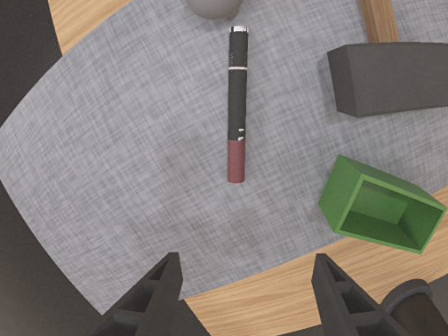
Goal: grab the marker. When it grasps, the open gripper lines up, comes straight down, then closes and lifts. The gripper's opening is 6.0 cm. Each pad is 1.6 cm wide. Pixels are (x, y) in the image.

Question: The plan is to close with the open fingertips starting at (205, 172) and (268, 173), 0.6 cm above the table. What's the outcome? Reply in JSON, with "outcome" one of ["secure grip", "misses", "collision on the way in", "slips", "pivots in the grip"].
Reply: {"outcome": "secure grip"}
